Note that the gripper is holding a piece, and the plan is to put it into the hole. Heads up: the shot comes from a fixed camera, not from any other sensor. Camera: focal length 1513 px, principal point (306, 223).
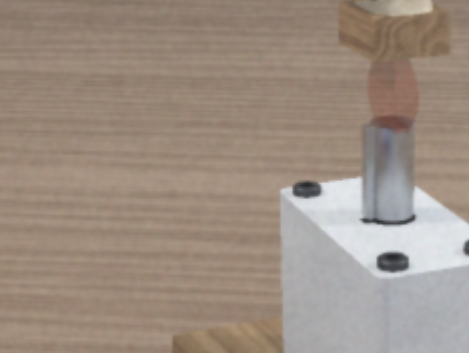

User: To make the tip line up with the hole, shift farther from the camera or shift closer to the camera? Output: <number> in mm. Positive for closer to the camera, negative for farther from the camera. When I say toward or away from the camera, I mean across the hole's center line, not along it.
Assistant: 0.0
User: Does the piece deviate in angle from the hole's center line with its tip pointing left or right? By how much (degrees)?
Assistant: 0°
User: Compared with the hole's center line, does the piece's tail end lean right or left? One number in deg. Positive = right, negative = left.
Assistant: 0
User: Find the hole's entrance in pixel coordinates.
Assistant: (391, 216)
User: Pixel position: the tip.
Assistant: (391, 214)
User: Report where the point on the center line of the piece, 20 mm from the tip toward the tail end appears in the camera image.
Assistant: (392, 128)
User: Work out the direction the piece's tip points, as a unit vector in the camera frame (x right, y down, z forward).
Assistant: [0.01, 0.94, 0.35]
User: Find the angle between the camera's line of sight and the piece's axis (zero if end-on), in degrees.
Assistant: 70
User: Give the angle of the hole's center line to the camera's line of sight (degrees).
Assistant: 70
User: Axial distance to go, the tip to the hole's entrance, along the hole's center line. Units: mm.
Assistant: 0.7 mm
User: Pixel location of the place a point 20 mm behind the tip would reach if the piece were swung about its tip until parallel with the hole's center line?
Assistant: (392, 128)
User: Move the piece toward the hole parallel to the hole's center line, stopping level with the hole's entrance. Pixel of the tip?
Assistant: (391, 216)
